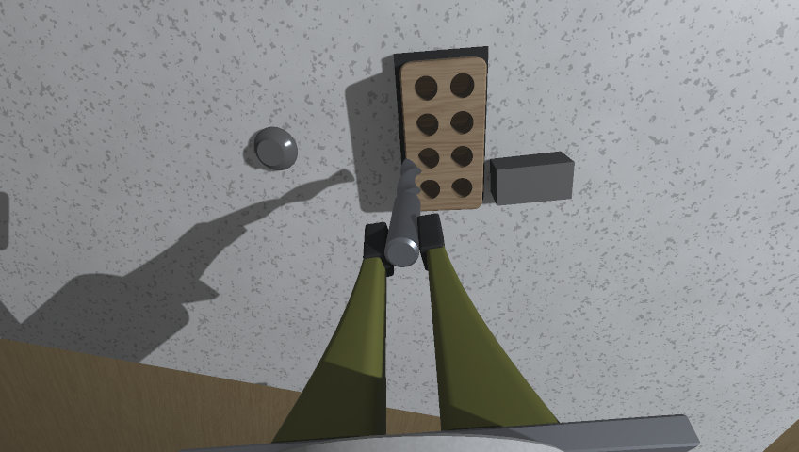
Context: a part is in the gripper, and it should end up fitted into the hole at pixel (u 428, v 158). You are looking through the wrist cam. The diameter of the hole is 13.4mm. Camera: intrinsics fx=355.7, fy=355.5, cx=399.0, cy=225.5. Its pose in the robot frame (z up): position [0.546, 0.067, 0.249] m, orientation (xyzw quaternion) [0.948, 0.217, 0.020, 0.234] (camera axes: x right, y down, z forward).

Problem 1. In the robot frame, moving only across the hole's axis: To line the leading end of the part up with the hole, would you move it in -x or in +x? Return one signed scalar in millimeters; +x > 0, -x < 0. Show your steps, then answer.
Move right ≈ 10.1 mm, along [0.91, 0.41, 0.00]
Move away from the camera ≈ -3.4 mm, along [0.41, -0.91, 0.00]
x: 10.1 × 0.91 + -3.4 × 0.41 = 7.8 mm
Final answer: 7.8
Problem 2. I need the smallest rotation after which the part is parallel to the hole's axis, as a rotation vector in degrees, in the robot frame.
[0, 0, 0]
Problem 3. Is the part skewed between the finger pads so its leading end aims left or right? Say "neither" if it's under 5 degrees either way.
neither
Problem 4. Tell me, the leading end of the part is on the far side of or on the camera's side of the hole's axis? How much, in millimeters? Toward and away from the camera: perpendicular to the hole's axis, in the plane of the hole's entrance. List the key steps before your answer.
Leading end at [411, 166], hole at [428, 158]
Gap along the axis ≈ 6.9 mm
Pushed straight in, it lands at [411, 163]
Its miss has a component of 5.4 px away from the camera
Scale that way ≈ 1.58 px/mm
Offset = 5.4 / 1.58 = 3.4 mm
Final answer: 3.4 mm to the far side
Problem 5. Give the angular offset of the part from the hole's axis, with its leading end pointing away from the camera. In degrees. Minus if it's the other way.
0
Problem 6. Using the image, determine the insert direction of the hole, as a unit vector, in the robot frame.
[0.00, 0.00, -1.00]
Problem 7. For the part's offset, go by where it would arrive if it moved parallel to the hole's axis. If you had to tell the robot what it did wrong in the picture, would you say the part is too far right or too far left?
I'd say it's too far left.
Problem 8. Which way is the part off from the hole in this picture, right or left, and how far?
Left, 10.1 mm
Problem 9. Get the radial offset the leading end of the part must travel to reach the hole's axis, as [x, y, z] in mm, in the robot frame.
[7.8, 7.2, 0.0]
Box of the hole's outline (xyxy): [417, 147, 439, 169]
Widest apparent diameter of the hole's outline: 22 px
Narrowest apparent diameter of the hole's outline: 21 px
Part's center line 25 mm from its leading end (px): [409, 180]
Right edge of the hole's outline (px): [439, 159]
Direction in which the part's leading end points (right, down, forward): [0.06, -0.45, 0.89]
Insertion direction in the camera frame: [0.06, -0.45, 0.89]
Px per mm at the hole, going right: 1.6
